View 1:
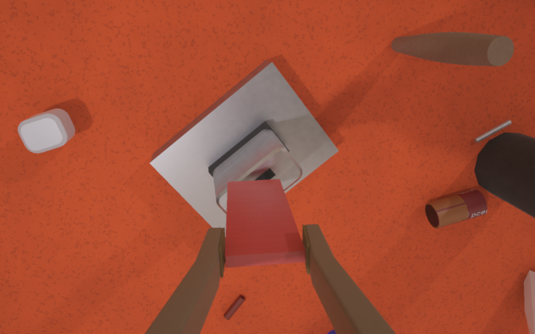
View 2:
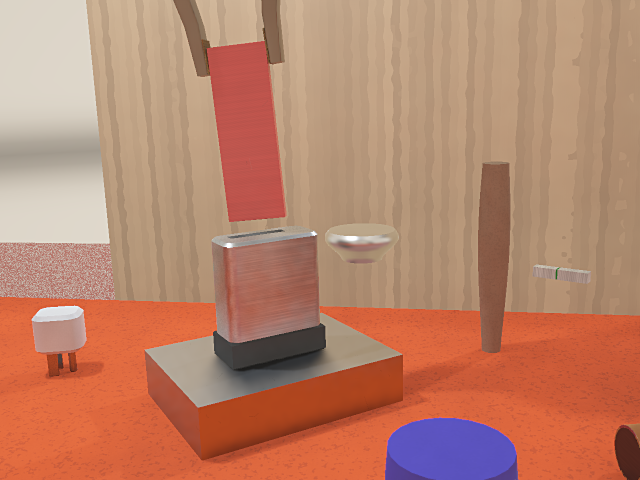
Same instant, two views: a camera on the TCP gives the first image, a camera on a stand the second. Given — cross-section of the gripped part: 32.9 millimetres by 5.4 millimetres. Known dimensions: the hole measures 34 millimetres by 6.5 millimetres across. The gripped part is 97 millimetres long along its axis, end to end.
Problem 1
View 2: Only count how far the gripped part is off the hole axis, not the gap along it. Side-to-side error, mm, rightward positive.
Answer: 1.2 mm
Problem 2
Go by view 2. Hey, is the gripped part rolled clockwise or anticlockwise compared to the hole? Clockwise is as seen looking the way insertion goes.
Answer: Clockwise
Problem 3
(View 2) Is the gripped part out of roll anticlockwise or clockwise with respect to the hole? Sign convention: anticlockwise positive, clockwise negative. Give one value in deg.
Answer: -36
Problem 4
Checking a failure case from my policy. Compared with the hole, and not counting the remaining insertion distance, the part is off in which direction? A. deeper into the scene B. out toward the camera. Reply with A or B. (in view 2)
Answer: A
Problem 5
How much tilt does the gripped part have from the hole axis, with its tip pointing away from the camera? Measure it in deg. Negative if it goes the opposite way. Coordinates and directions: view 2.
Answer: -3
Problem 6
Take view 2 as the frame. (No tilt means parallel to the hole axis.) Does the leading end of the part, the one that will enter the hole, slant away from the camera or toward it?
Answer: toward
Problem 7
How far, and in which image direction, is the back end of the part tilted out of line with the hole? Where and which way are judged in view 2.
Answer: 4° to the left
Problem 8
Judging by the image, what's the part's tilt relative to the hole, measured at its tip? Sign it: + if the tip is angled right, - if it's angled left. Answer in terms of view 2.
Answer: 4°
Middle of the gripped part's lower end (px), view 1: x=254, y=184
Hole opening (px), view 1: x=252, y=187
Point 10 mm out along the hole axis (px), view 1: x=254, y=193
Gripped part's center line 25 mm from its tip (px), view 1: x=256, y=198
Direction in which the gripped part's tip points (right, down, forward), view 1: [-0.08, -0.28, 0.96]
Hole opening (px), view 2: x=256, y=233
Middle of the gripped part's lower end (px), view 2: x=257, y=219
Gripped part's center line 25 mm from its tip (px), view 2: x=252, y=175
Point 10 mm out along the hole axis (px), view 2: x=255, y=216
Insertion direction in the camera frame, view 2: [0.03, 0.98, 0.22]
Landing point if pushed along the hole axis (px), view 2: x=258, y=232
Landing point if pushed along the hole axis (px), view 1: x=252, y=180
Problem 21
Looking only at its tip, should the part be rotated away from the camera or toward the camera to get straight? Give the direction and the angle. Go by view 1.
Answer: Toward the camera, 3°
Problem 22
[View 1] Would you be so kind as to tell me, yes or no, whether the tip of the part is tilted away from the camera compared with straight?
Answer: Yes
